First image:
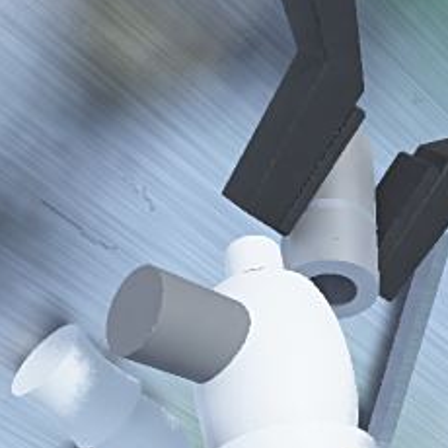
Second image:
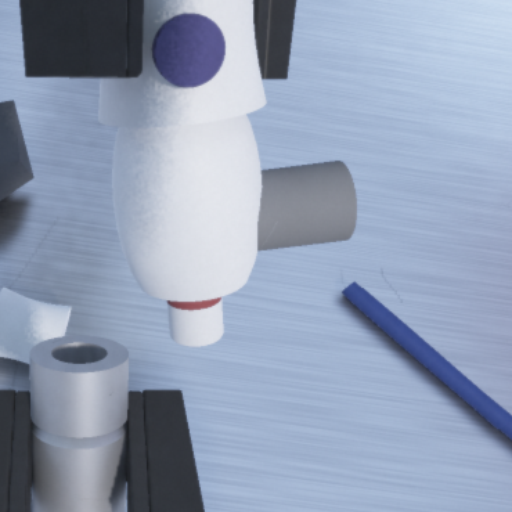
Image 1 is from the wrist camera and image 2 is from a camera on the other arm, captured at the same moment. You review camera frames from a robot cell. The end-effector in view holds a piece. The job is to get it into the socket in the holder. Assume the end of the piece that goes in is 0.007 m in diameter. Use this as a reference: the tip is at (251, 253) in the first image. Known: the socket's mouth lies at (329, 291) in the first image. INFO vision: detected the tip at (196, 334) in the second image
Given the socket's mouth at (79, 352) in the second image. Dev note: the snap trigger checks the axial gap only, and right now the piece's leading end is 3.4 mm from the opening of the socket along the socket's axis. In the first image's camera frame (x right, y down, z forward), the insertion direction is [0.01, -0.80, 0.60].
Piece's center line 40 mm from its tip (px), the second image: (173, 14)
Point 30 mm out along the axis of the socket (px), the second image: (79, 128)
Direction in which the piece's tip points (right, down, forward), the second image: [0.13, 0.92, 0.37]
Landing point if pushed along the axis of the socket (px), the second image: (195, 358)
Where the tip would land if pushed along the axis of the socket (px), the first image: (252, 232)
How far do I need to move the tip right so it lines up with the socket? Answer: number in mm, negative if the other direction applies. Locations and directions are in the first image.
10.1
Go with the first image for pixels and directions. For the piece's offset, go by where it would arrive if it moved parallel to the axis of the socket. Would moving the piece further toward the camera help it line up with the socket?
No
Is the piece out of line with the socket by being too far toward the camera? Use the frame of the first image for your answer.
Yes
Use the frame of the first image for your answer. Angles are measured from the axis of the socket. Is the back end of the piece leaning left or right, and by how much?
Right, 10°
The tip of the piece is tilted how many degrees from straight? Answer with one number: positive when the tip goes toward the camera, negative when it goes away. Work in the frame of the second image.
-8°
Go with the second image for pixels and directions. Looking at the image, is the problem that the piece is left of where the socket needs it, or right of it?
It's right of it.
